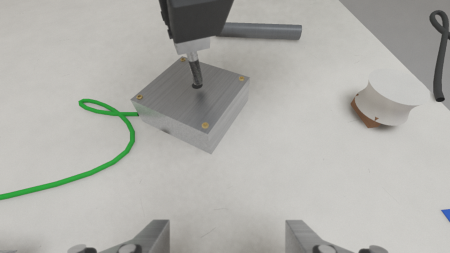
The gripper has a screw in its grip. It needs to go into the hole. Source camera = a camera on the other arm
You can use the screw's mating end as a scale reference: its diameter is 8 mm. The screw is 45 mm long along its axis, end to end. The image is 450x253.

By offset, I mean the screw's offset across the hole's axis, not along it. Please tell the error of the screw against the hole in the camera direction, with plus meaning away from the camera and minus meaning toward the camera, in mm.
-4.8 mm
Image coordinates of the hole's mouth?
(197, 85)
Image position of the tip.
(198, 82)
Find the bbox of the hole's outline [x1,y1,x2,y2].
[191, 81, 202, 88]
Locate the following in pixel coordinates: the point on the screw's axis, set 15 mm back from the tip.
(194, 66)
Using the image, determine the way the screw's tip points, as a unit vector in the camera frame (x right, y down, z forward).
[0.07, 0.64, 0.77]
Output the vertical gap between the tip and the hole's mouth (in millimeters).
6.7
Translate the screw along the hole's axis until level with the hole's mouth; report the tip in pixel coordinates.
(199, 88)
